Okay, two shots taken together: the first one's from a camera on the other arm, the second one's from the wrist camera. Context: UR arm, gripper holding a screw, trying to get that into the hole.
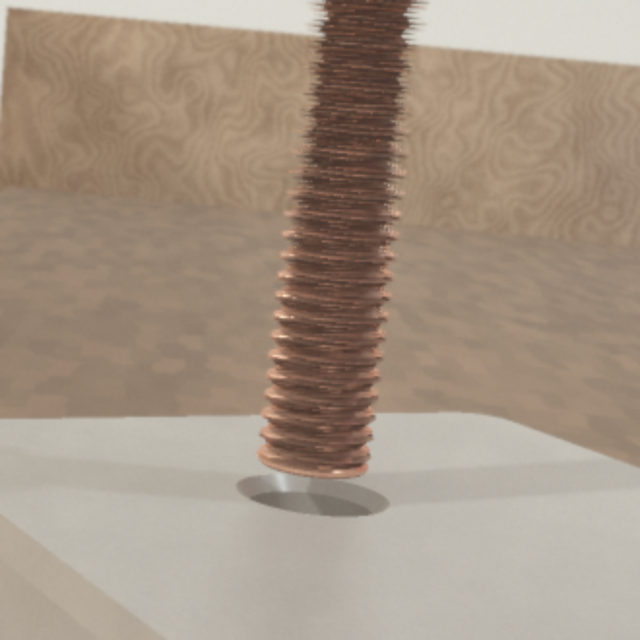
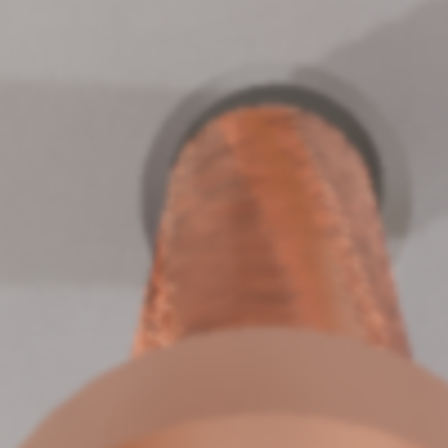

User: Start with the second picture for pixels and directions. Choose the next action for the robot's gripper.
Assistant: It's lined up and straight, so guide it straight in.
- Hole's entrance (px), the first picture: [312, 494]
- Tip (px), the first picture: [312, 465]
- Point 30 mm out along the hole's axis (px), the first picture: [338, 279]
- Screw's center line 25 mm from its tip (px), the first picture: [334, 285]
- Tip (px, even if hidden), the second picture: [270, 205]
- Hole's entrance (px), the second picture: [276, 198]
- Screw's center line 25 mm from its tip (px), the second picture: [270, 285]
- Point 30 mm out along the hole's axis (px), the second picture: [277, 294]
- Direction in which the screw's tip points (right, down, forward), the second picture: [0.00, 0.01, 1.00]
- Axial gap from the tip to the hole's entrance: 4.1 mm
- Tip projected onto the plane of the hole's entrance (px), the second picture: [270, 194]
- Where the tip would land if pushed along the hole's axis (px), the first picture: [308, 493]
